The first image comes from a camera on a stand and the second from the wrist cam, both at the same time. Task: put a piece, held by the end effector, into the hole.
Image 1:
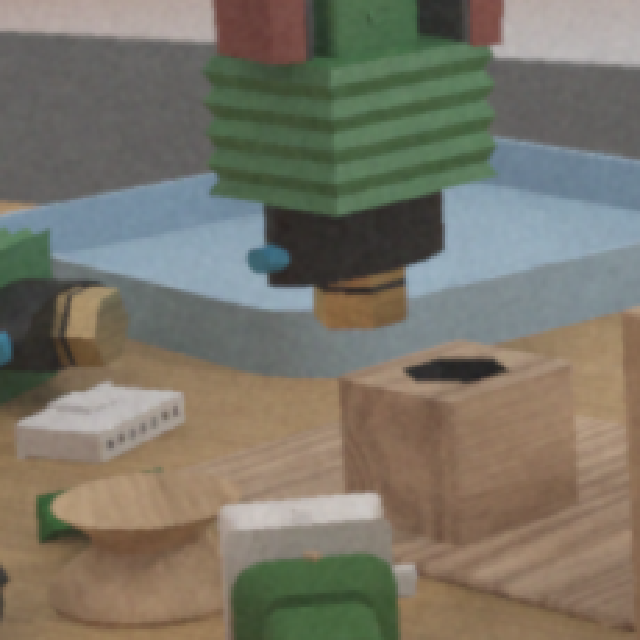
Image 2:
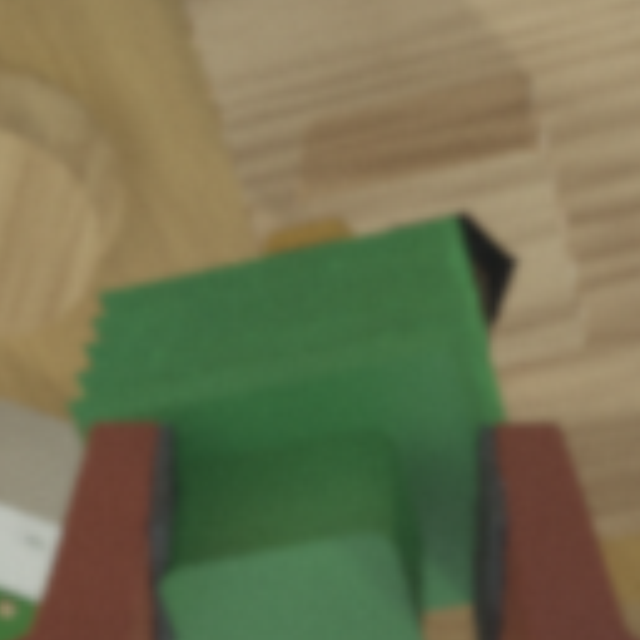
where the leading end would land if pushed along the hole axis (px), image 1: x=364, y=378
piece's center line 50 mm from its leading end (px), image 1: x=347, y=50
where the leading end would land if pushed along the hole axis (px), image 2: x=322, y=234

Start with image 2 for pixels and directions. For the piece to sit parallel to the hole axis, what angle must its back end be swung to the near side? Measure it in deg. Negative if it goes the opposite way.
0

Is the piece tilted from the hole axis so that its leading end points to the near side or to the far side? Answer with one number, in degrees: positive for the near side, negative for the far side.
0
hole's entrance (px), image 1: x=455, y=370
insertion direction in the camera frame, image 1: [0.05, 0.99, 0.12]

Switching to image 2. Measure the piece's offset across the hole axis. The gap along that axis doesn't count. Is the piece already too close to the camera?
Yes

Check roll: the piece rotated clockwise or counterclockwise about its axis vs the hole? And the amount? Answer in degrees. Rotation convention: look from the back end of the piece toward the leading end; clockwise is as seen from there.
0°
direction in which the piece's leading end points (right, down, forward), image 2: [0.04, -0.47, 0.88]
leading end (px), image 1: x=361, y=319
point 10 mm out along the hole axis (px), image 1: x=452, y=317
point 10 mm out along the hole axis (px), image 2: x=443, y=315
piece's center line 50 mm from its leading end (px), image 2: x=302, y=508
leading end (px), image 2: x=319, y=274
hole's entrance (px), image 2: x=442, y=277

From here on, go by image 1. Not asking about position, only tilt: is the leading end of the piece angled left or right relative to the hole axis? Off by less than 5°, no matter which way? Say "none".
none
